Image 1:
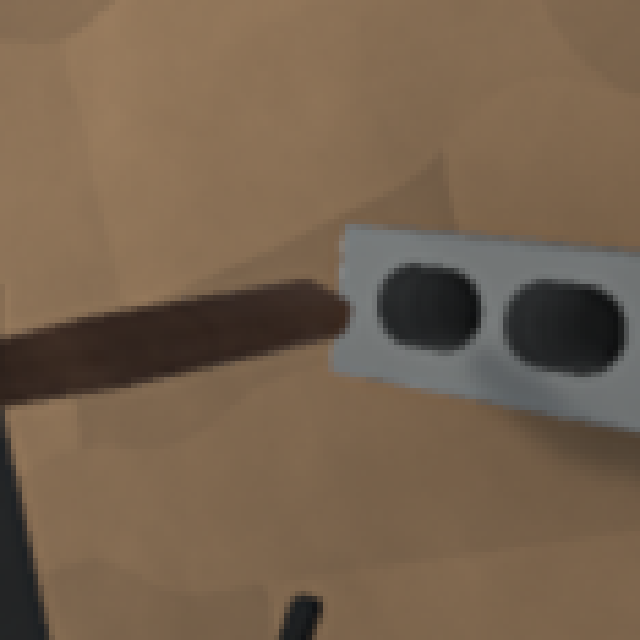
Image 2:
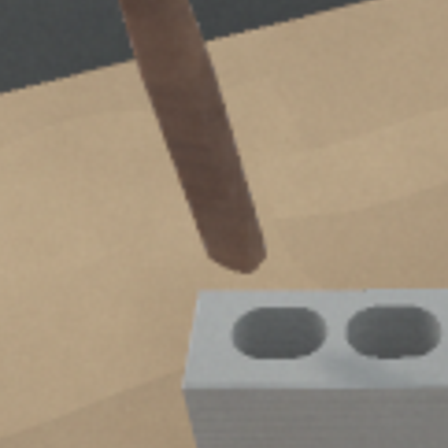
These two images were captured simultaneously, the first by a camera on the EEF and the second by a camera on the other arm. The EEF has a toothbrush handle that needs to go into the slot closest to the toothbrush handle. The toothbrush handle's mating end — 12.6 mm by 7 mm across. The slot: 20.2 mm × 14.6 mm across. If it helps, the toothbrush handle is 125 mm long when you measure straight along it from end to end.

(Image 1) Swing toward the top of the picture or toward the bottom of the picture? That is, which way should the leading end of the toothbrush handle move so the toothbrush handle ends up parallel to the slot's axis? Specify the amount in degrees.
6 deg down

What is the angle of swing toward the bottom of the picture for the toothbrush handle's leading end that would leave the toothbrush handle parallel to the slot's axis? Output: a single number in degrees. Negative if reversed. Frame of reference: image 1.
+6

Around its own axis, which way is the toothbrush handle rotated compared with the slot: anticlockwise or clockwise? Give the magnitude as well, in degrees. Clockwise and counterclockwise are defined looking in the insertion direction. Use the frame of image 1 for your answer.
21 deg clockwise

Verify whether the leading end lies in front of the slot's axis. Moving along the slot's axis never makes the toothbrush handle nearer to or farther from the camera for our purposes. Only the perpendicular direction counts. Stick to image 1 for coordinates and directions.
no

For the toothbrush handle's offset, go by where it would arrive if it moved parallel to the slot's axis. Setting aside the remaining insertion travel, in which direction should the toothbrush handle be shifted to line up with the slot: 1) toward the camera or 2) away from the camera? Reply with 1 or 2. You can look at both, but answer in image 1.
1

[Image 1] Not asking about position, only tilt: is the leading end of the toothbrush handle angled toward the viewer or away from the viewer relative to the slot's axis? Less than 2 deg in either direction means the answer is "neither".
toward

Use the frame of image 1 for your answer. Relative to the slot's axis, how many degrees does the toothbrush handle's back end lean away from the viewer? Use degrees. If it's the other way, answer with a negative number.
+6

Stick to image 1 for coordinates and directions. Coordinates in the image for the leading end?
(333, 305)

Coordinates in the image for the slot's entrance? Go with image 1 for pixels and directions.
(428, 307)

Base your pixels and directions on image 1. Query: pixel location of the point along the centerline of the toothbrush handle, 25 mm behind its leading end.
(228, 326)

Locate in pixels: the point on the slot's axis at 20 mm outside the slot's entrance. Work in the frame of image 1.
(366, 310)

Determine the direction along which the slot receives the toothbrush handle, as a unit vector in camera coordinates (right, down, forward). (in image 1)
[0.66, -0.01, 0.75]

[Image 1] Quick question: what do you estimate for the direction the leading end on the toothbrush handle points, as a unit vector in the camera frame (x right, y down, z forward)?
[0.72, -0.12, 0.68]

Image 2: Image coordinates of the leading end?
(240, 263)

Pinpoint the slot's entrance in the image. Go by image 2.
(279, 332)

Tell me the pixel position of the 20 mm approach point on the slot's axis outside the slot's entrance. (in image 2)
(270, 265)

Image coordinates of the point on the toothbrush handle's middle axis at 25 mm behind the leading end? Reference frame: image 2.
(211, 176)

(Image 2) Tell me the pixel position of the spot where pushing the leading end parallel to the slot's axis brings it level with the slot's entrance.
(251, 332)

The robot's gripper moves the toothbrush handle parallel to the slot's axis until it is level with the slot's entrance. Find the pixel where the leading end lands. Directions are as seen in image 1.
(398, 302)
